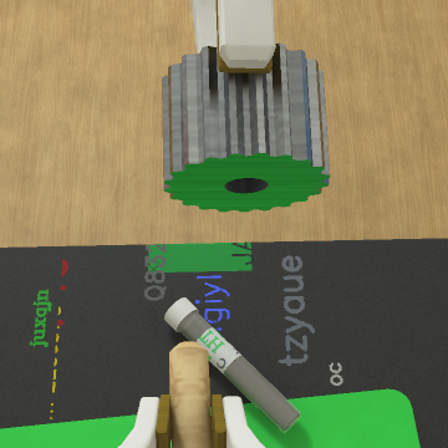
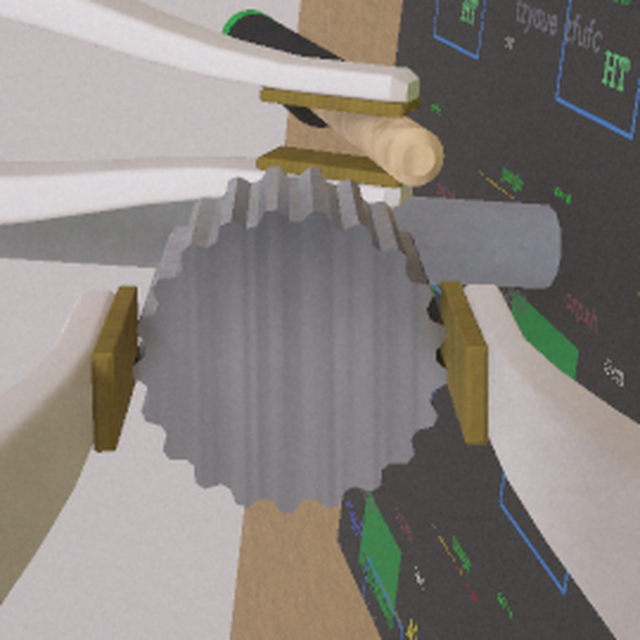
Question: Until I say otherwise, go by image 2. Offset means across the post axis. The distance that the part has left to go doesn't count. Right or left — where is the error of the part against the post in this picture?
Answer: Left
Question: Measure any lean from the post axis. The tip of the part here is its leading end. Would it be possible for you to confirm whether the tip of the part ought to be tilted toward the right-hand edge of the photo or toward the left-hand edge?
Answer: It ought to be tilted toward the left-hand edge.
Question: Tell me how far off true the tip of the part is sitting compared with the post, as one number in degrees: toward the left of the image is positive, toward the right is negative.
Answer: -10°
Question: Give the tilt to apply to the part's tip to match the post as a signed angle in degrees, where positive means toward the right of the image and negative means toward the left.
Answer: -10°
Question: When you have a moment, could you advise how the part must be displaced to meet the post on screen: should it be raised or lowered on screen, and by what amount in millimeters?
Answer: Raised, 10.6 mm
